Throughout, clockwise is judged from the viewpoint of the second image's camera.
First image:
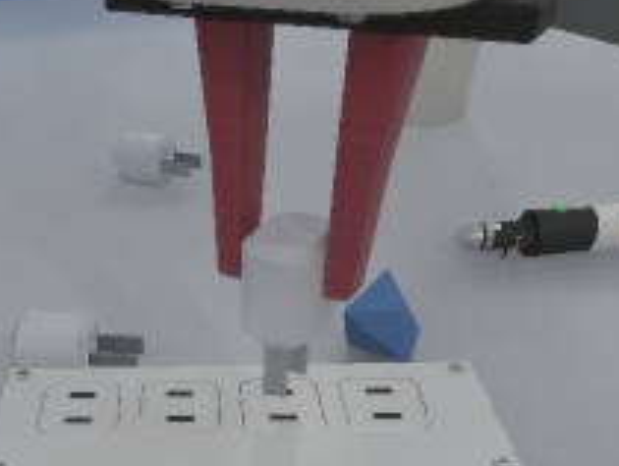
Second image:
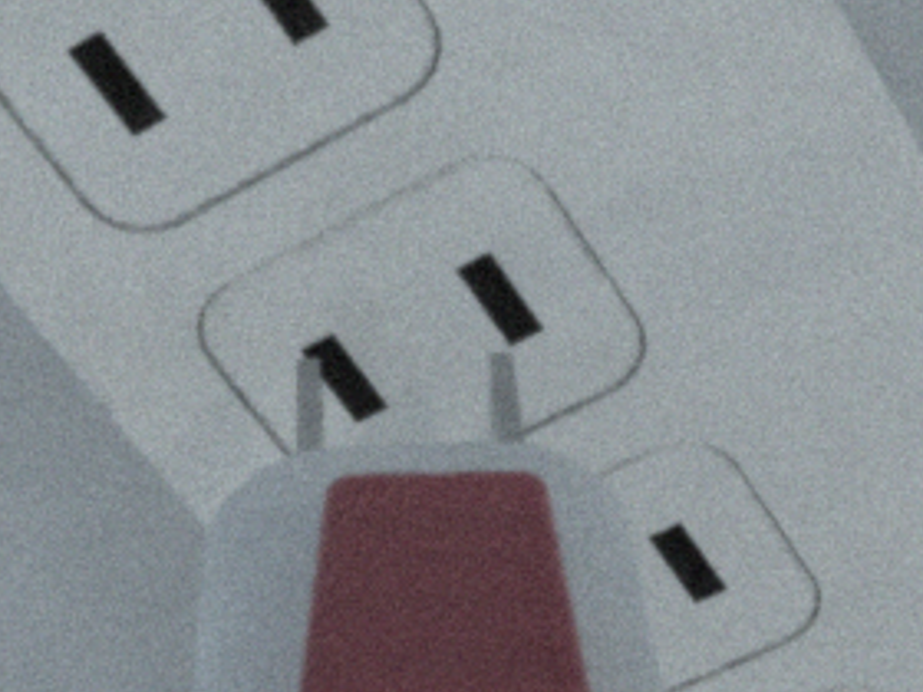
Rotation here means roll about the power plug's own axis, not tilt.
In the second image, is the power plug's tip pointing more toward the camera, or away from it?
Away

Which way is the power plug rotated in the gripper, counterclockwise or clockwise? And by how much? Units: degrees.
0°
